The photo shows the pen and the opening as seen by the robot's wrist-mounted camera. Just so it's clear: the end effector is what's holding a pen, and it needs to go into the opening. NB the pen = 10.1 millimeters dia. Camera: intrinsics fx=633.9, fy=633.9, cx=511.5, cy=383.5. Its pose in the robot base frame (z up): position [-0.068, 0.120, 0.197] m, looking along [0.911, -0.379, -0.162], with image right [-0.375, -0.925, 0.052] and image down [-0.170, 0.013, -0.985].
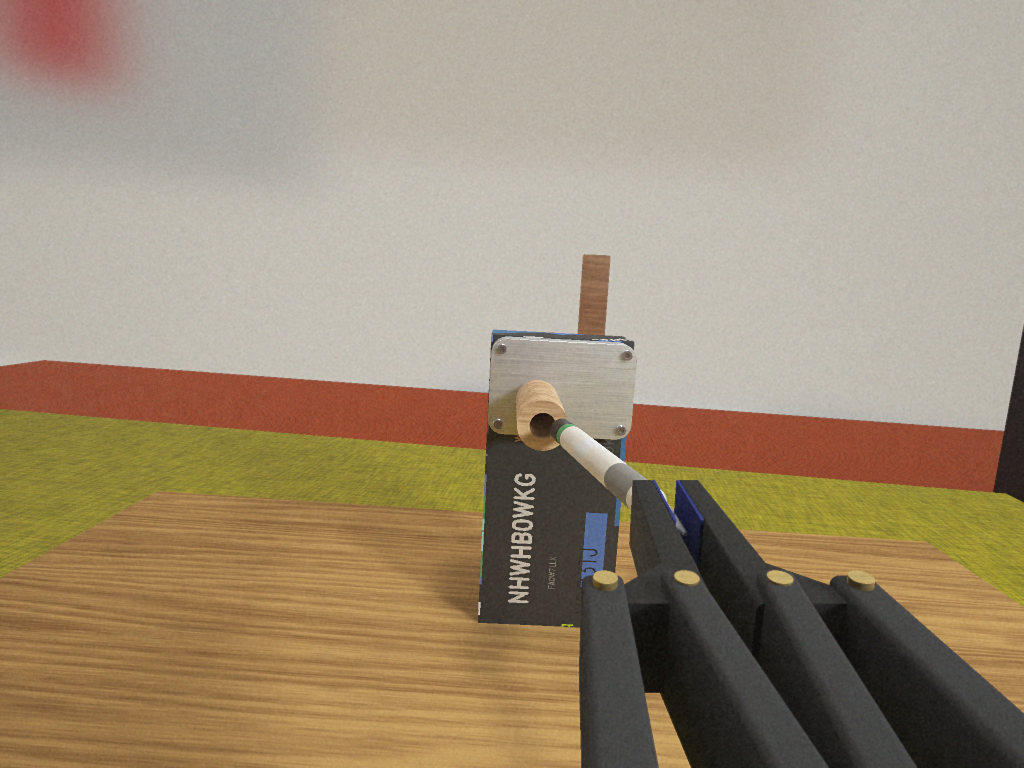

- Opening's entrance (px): (542, 425)
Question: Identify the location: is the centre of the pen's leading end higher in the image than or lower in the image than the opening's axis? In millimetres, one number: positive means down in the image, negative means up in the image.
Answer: 0.3
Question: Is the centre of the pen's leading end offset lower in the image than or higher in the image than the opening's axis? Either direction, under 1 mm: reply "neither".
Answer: neither
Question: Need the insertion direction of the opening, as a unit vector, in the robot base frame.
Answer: [0.93, -0.37, 0.00]
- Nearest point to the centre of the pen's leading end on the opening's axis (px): (543, 428)
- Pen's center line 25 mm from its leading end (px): (578, 443)
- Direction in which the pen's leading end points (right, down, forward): [-0.19, -0.15, 0.97]
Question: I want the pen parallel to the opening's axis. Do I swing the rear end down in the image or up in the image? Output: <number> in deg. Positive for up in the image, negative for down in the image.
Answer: 0
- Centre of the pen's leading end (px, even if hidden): (560, 429)
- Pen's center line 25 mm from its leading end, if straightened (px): (566, 444)
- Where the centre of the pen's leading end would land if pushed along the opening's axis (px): (559, 426)
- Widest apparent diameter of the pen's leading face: 19 px
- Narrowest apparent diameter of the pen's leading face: 18 px
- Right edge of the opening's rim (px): (556, 425)
